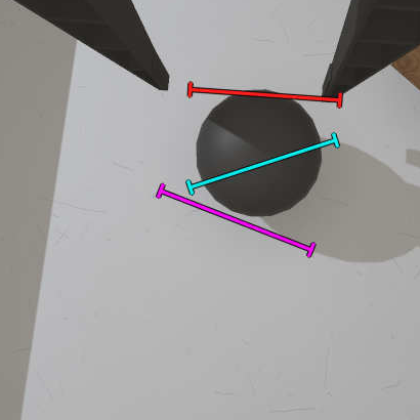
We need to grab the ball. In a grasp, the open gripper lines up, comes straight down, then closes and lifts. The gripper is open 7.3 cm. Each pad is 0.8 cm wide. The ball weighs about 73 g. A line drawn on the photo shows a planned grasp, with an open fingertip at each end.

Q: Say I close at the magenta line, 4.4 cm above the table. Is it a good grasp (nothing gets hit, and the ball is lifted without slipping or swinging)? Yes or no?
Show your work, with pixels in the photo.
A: Open fingertips: (160, 190) and (311, 249)
Way in: clear.
Between the pads: nothing. They close 0.4 cm to the side of it.
Answer: No
